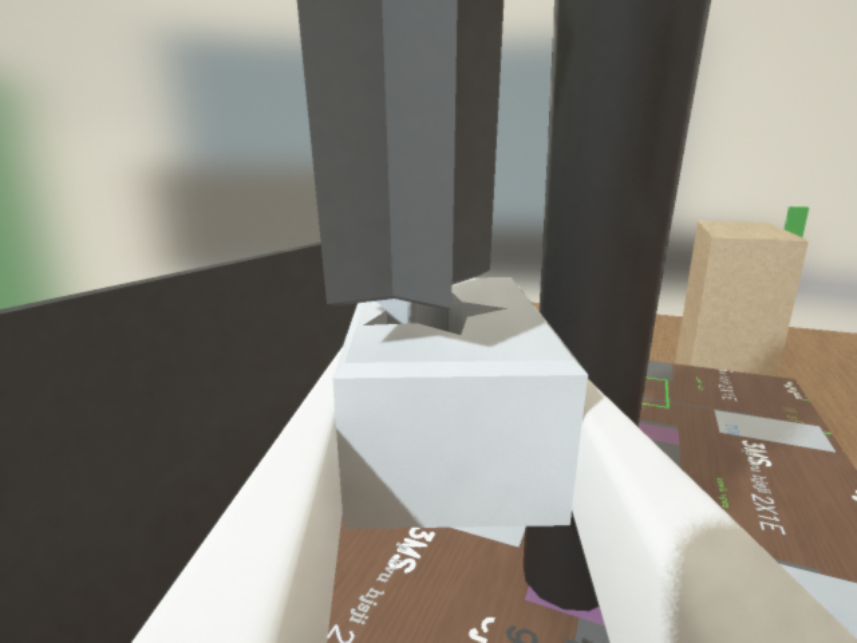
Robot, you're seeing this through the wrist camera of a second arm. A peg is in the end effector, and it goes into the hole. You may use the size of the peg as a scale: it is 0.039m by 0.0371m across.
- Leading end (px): [401, 282]
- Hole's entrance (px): [429, 309]
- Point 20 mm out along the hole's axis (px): [429, 233]
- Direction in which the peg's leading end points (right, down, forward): [0.01, 0.90, 0.44]
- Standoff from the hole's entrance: 12.6 mm
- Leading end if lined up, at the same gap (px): [429, 262]
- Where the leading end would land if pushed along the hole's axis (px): [402, 335]
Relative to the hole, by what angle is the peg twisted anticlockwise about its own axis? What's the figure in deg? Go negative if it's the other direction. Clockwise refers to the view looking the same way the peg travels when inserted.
11
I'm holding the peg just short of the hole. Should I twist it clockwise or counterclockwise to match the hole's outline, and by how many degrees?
Clockwise, 11 degrees.
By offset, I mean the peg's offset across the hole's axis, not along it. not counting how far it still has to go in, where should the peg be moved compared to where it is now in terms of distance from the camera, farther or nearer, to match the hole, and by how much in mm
farther, 19.3 mm
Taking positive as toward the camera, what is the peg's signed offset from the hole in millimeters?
+19.3 mm
